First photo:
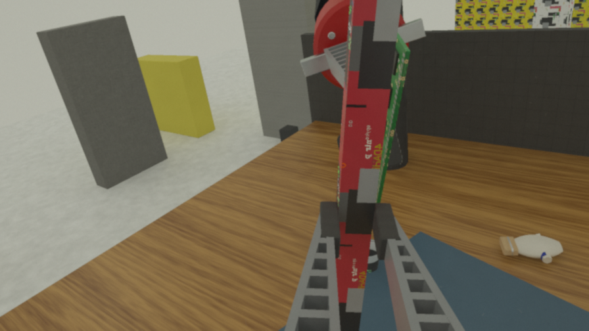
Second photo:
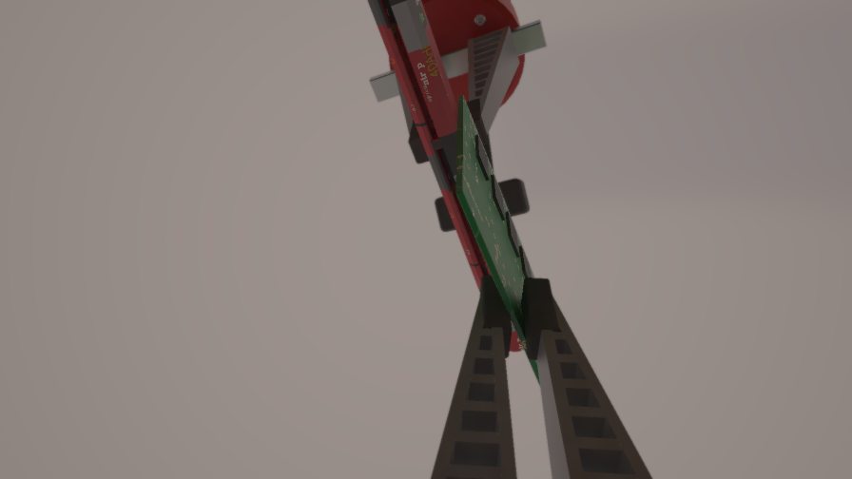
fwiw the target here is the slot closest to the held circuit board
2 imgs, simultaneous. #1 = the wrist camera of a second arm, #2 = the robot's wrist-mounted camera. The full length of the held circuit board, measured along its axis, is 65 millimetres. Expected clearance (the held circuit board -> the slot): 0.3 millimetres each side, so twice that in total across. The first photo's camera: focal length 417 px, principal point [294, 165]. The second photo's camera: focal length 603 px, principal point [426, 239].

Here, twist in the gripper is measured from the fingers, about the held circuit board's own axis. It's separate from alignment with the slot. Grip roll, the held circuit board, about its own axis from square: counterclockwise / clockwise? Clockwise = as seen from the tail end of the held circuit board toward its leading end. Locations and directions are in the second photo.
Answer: counterclockwise
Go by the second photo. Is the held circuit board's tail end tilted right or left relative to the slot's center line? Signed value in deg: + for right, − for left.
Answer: 1
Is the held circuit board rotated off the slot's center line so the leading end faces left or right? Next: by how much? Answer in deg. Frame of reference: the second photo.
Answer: left, 1°
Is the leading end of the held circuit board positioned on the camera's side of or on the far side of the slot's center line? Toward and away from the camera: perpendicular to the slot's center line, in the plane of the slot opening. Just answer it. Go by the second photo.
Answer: camera's side
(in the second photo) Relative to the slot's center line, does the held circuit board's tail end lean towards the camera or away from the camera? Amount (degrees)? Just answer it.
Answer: 0°
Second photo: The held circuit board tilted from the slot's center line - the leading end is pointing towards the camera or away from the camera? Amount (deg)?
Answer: 0°
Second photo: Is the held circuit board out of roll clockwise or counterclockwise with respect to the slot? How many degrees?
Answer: counterclockwise, 3°
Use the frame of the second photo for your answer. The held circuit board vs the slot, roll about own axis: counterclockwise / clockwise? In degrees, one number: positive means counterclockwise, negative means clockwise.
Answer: 3
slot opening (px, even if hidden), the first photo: [355, 113]
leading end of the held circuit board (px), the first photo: [389, 148]
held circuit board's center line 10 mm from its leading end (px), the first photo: [385, 137]
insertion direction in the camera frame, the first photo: [-0.04, 0.50, -0.86]
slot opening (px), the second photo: [474, 243]
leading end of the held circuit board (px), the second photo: [502, 200]
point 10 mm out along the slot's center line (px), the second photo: [474, 259]
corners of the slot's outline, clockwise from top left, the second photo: [437, 153], [443, 151], [505, 320], [500, 321]
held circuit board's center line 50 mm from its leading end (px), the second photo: [512, 289]
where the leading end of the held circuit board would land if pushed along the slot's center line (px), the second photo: [501, 190]
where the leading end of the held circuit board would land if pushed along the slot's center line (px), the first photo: [391, 157]
